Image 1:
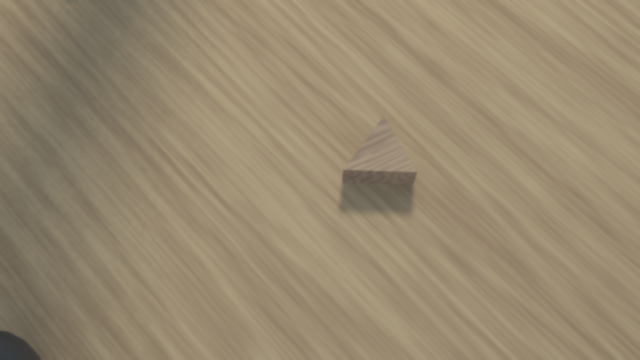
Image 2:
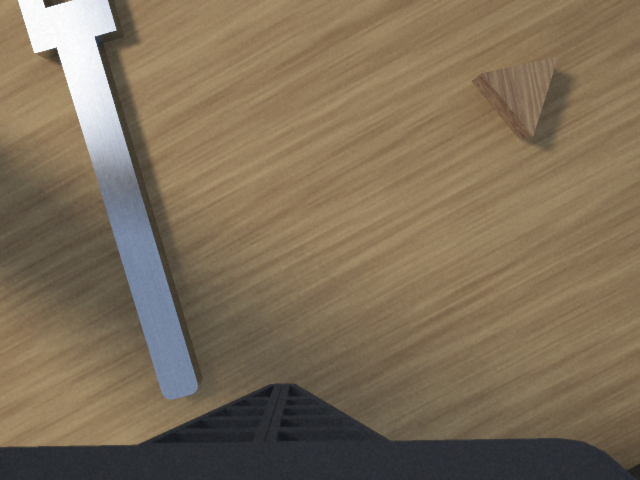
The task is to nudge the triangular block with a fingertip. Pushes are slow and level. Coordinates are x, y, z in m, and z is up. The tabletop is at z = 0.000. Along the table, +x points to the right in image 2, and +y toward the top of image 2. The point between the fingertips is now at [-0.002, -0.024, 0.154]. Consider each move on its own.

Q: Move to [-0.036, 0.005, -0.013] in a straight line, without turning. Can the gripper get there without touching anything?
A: No.

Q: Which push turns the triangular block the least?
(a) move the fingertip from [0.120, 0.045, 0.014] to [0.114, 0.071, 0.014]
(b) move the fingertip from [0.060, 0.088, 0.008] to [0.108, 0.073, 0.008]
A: (a)

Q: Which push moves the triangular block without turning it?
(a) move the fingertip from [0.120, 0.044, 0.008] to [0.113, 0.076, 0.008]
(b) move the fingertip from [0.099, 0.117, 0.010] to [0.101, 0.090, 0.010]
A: (a)
